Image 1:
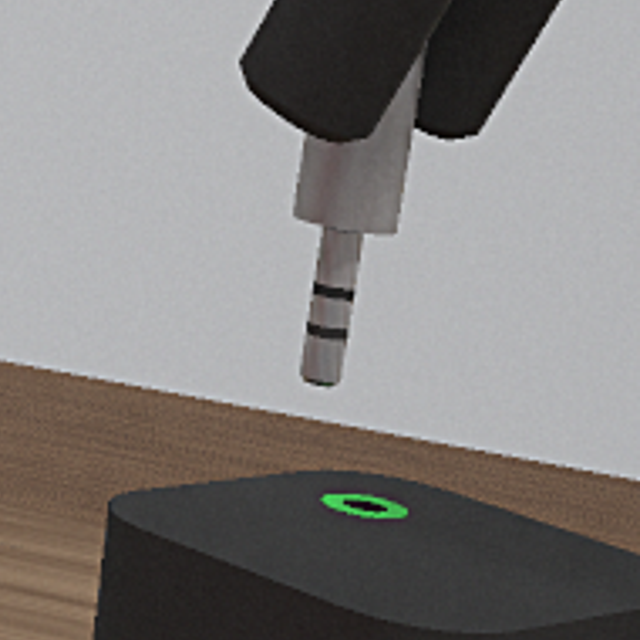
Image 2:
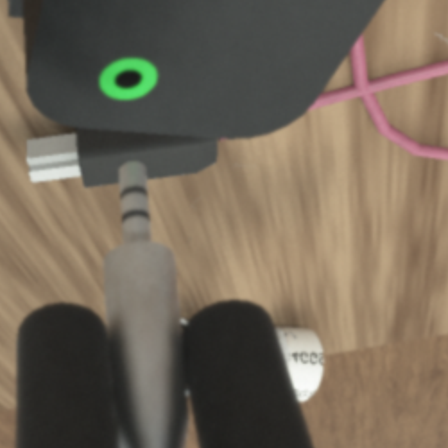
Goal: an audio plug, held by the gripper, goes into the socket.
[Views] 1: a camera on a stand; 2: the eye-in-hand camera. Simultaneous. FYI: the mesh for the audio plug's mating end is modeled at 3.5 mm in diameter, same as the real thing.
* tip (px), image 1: (318, 383)
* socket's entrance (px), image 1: (365, 506)
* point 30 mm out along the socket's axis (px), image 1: (408, 158)
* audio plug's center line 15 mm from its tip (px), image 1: (346, 212)
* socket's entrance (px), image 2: (128, 79)
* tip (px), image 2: (132, 167)
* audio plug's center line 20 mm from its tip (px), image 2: (141, 303)
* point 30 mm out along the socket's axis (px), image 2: (149, 288)
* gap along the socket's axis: 0.94 cm
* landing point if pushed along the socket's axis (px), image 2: (126, 108)
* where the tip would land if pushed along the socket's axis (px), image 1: (305, 489)
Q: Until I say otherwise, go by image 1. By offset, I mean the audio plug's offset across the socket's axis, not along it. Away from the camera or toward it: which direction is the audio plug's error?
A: Away from the camera.
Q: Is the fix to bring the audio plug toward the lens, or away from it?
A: Toward the lens, 2.3 mm.
